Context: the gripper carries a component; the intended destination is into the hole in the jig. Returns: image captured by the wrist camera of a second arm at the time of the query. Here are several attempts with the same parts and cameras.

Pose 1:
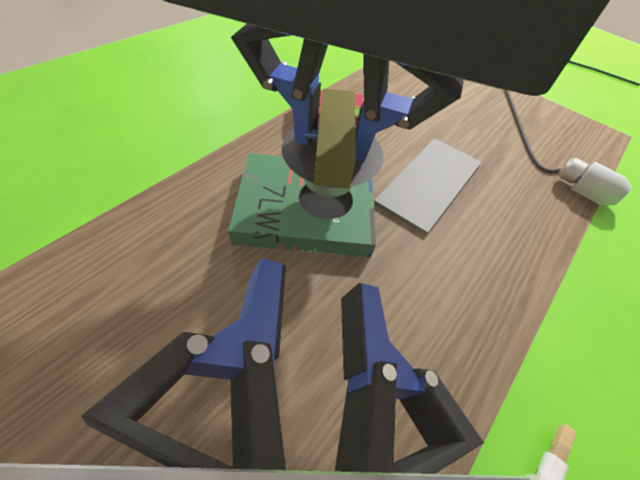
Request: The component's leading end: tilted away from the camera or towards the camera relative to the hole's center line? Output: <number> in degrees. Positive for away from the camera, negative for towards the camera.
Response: 0.0
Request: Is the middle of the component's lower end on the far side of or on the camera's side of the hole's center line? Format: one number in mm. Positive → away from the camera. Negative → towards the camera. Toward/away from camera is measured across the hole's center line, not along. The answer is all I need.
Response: 0.0
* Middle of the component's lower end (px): (328, 178)
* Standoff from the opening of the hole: 16.6 mm

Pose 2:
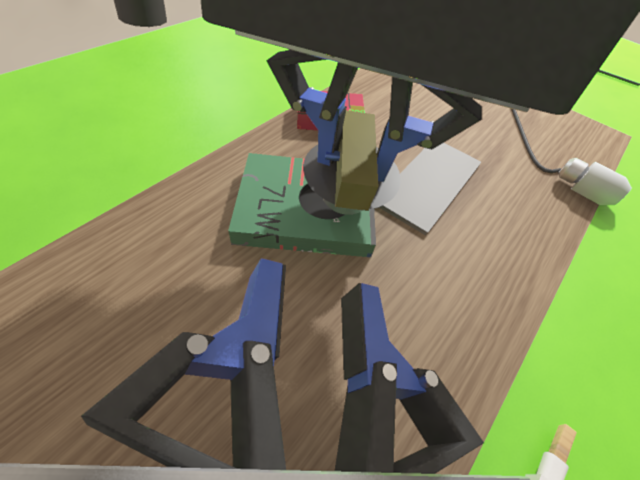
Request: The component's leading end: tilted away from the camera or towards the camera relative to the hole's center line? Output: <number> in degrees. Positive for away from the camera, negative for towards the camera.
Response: 1.2
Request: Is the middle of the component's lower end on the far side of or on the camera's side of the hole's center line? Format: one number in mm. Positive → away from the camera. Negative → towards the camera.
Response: -1.7
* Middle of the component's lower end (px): (345, 196)
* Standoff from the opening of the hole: 6.7 mm
